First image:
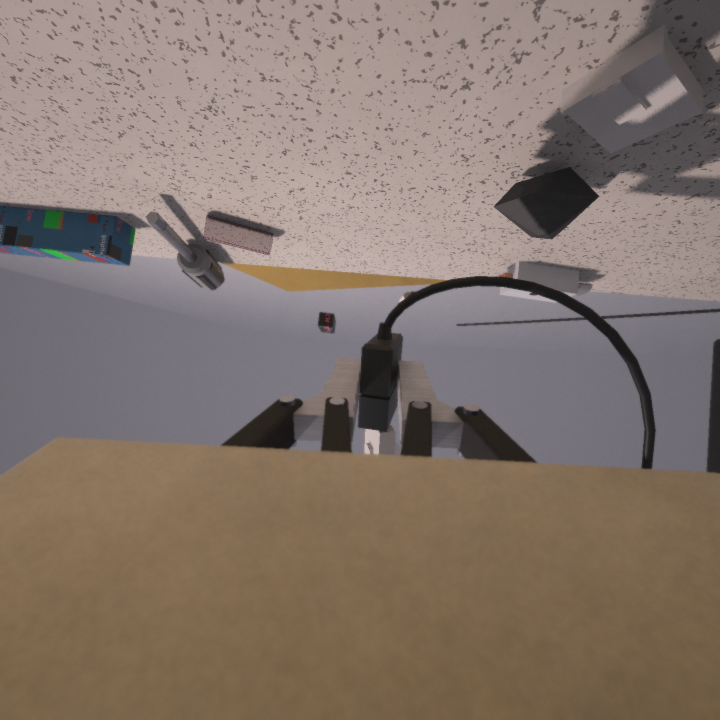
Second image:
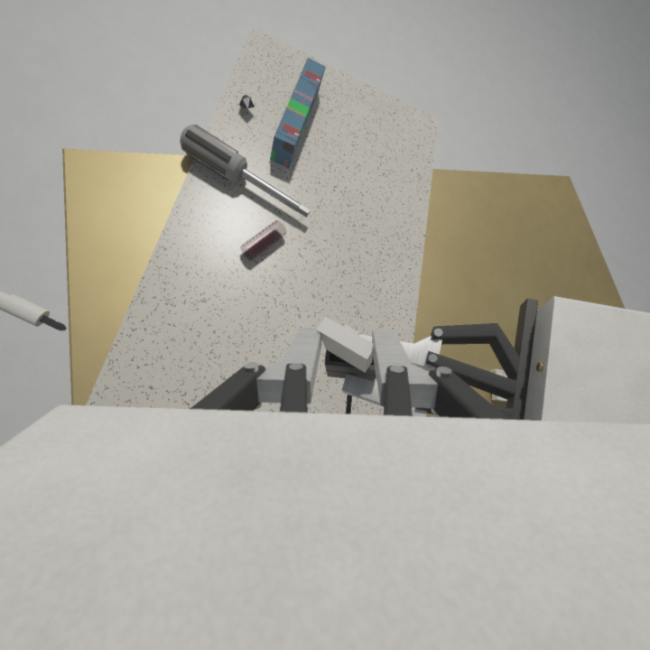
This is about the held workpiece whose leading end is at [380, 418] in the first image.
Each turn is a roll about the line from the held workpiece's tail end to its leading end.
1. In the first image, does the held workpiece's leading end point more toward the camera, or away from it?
toward
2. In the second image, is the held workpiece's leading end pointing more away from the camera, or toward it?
away
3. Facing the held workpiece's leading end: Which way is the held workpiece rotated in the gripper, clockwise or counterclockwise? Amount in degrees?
30.8° counterclockwise
